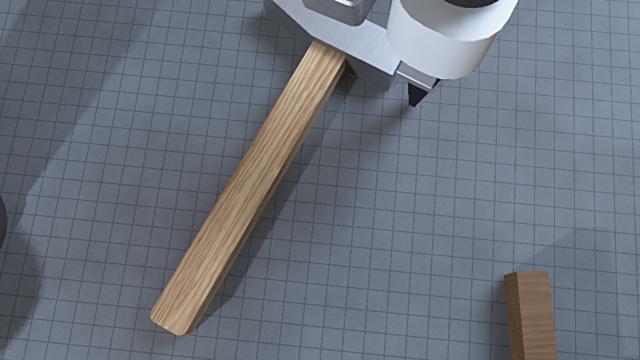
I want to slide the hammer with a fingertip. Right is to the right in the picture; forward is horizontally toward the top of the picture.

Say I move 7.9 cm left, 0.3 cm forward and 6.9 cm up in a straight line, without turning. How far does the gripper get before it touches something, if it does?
All the way
